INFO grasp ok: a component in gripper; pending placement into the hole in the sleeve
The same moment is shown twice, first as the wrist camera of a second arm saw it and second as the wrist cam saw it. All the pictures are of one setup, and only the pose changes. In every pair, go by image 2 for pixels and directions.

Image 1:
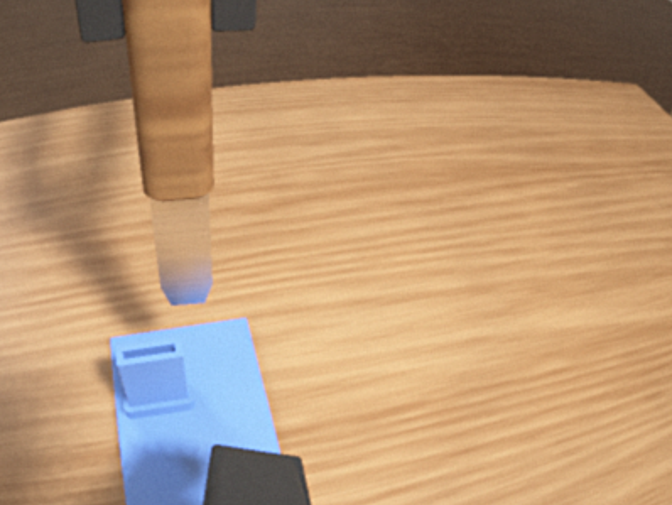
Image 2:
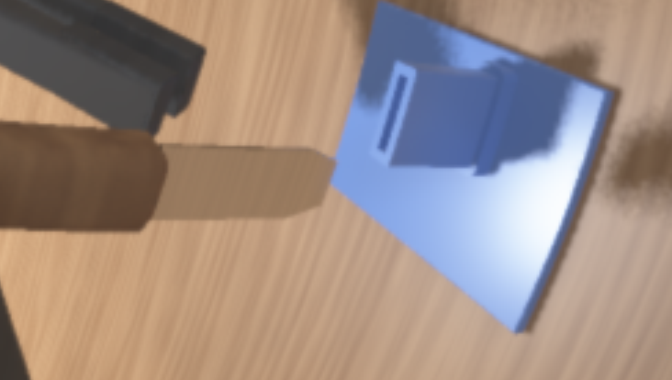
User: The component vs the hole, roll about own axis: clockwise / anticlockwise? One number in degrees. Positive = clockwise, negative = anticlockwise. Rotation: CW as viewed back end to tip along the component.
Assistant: +4

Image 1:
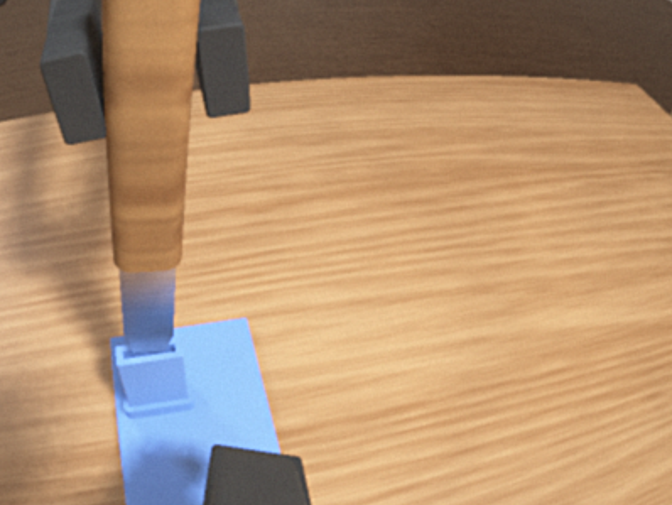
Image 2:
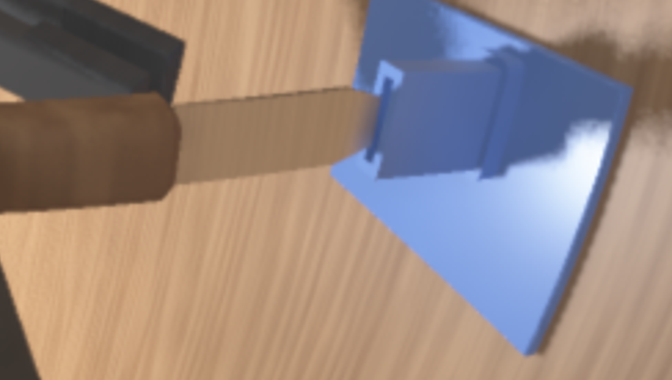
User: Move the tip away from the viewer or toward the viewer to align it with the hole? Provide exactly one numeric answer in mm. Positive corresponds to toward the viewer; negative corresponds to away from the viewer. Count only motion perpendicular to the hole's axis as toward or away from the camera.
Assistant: +0.2
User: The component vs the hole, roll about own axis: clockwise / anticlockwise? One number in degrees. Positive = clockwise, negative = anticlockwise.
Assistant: +2
